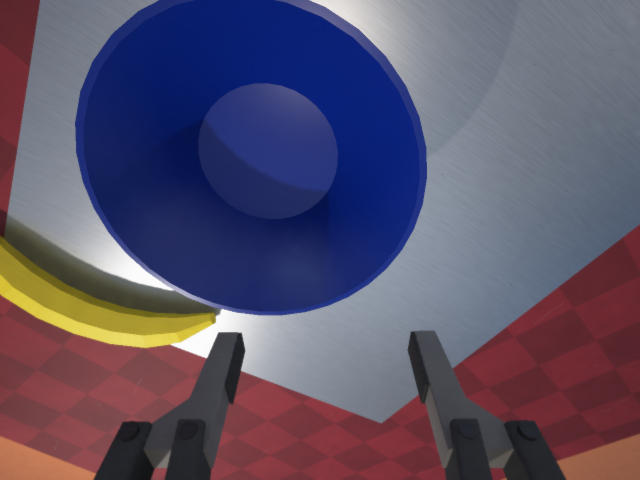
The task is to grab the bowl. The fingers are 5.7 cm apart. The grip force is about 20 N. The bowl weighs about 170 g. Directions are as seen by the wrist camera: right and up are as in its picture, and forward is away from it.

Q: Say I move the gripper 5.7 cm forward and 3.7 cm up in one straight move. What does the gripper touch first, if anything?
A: Nothing

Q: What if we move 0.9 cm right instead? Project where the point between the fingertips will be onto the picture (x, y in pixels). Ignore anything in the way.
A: (351, 340)

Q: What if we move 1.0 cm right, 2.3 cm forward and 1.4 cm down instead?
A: (348, 358)

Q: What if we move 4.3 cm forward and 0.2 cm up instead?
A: (324, 309)

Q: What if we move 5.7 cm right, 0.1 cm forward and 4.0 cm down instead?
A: (488, 455)

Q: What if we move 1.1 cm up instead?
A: (326, 308)

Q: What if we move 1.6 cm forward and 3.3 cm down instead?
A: (325, 413)

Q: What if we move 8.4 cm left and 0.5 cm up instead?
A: (81, 327)

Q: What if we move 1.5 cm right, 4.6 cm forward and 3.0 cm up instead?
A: (356, 249)
